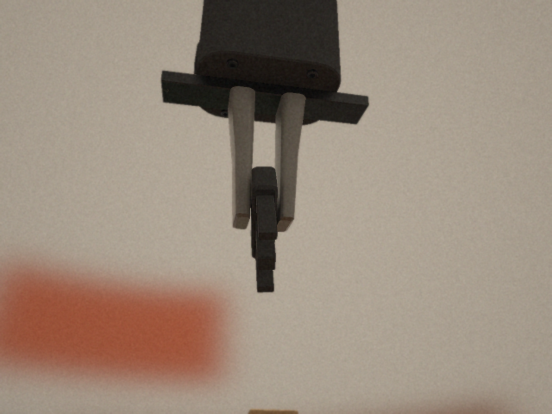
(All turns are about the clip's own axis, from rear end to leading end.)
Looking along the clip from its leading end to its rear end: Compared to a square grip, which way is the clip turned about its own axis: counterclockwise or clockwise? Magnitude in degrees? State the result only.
7° counterclockwise
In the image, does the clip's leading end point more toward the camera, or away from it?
toward
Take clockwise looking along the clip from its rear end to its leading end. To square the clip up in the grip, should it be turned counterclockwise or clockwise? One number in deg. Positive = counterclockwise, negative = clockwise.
7
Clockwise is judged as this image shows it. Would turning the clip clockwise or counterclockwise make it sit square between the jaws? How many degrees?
7° clockwise
